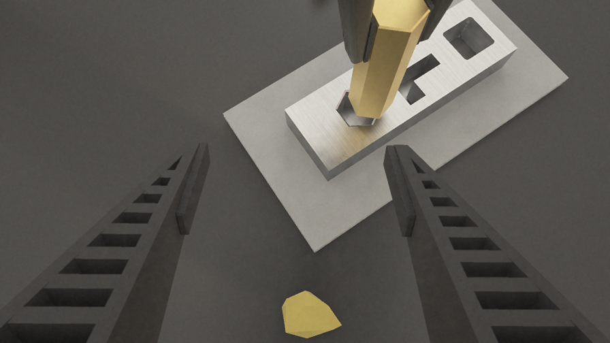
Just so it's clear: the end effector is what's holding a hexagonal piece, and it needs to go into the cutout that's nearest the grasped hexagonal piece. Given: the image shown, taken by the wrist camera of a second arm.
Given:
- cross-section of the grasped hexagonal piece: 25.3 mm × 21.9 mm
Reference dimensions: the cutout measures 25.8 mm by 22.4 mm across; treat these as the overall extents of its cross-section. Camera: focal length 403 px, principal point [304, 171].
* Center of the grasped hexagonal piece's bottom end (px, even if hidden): [370, 100]
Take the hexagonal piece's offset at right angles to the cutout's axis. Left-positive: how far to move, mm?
5.5 mm
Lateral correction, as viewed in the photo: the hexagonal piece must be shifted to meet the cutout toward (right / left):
Left
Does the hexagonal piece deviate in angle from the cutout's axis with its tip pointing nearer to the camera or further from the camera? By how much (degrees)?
0°
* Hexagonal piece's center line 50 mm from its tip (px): [385, 48]
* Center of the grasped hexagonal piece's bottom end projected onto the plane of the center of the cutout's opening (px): [367, 108]
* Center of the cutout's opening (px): [358, 107]
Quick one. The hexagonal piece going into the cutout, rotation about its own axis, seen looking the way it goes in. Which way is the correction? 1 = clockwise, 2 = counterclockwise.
2
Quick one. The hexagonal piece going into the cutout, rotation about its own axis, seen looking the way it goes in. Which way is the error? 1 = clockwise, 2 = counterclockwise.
1
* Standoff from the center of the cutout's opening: 10.2 mm
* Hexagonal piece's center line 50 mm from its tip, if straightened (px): [384, 48]
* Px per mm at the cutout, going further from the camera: 1.5
